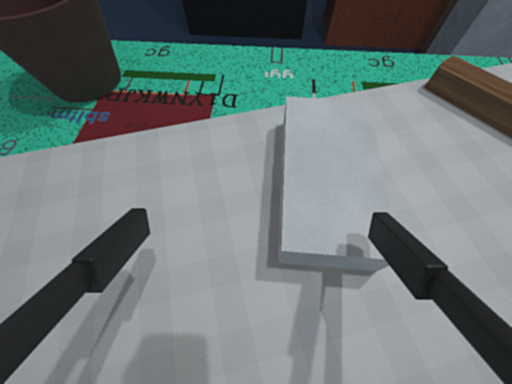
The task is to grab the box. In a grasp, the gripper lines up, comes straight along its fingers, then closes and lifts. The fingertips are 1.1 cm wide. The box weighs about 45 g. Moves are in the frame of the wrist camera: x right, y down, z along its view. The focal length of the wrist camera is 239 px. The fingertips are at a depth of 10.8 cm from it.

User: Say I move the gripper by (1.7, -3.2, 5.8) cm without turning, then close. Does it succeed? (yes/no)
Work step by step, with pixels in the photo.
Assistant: Open fingertips: (210, 165) and (353, 167)
Their height above the table: 0.8 cm
Way in: a finger hits the box at (378, 197).
Answer: no

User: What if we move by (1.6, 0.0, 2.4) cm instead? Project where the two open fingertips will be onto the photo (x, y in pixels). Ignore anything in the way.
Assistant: (196, 216) and (378, 219)

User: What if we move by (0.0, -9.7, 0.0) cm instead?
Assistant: (149, 9) and (369, 10)

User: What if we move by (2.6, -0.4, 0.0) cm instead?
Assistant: (206, 213) and (427, 216)

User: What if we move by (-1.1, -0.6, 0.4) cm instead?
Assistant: (130, 208) and (342, 211)

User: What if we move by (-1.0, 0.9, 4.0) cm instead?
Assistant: (161, 228) and (322, 230)

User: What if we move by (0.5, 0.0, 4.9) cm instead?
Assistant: (190, 212) and (342, 214)
